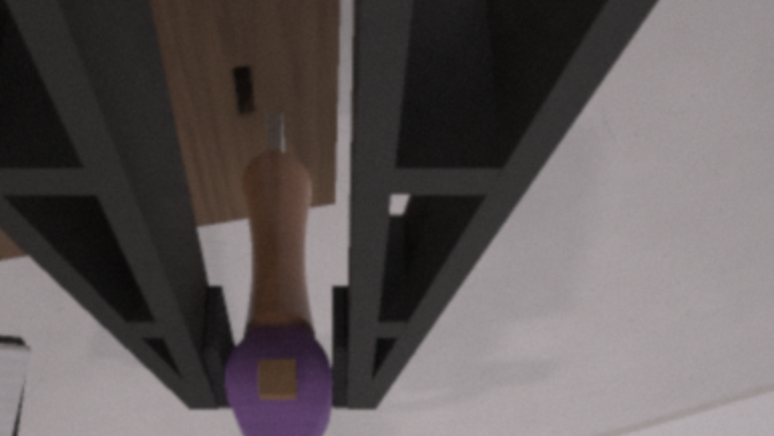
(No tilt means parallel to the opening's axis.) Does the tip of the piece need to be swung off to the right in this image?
No.

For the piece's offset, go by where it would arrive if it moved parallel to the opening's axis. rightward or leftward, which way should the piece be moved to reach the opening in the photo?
leftward

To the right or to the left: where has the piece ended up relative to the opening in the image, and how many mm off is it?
To the right, 3 mm

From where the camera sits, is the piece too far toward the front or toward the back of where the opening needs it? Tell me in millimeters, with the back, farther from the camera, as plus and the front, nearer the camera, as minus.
+7 mm

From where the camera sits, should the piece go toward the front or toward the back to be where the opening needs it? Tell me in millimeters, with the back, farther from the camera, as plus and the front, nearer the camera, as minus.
-7 mm

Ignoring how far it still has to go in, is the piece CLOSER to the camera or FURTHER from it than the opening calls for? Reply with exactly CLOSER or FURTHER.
FURTHER
